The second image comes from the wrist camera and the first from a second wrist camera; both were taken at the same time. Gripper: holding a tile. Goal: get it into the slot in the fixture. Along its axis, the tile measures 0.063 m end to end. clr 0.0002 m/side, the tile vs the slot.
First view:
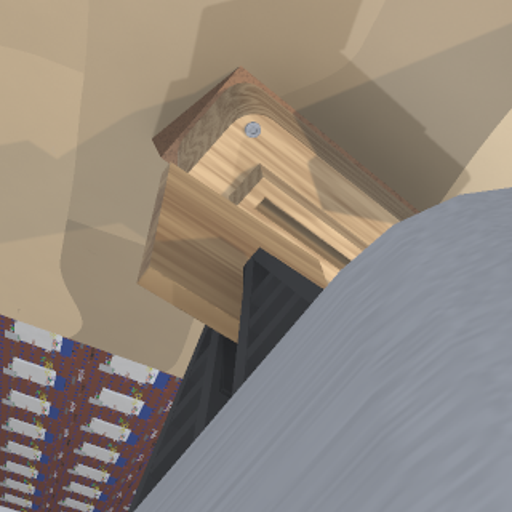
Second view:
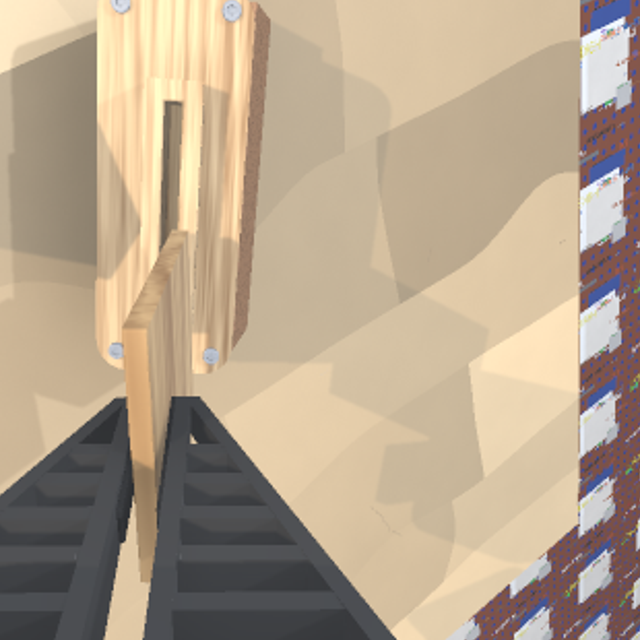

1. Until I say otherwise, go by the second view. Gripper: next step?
Swing the tile's rear end 4° to the right and 6° toward the top of the picture, pivoting on its leading end. Twist it 4° clockwise, as seen from its rear end. Move the tile 3.0 mm to the left and 27.4 mm toward the top of the picture. Then push it straight in.
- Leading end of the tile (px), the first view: (243, 218)
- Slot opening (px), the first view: (324, 250)
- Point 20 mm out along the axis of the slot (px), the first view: (339, 290)
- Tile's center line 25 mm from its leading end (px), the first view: (247, 257)
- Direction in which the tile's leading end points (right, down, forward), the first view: [-0.13, -0.28, 0.95]
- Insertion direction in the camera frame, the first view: [-0.18, -0.39, 0.91]
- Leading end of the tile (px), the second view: (183, 329)
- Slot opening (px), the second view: (169, 213)
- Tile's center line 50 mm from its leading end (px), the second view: (154, 430)
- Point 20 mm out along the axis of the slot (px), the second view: (163, 223)
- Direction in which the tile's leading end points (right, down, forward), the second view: [0.05, -0.45, 0.89]
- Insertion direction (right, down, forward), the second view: [-0.02, -0.35, 0.94]
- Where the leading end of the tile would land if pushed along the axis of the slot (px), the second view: (184, 325)
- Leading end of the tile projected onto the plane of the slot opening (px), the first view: (241, 211)
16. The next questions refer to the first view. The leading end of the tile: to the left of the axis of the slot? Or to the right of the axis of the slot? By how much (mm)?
Left, 19.0 mm
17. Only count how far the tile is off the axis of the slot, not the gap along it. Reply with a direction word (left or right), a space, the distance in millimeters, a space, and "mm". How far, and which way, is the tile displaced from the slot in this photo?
left 19.0 mm
